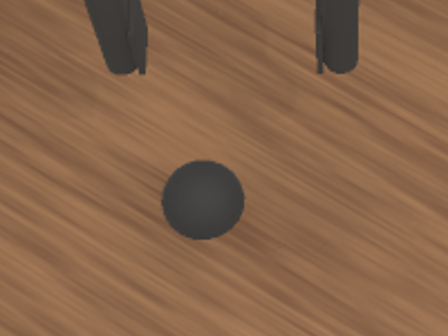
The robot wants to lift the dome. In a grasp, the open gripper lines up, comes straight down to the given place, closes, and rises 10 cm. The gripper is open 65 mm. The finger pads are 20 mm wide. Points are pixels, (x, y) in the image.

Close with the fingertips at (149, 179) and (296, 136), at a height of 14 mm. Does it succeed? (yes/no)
no
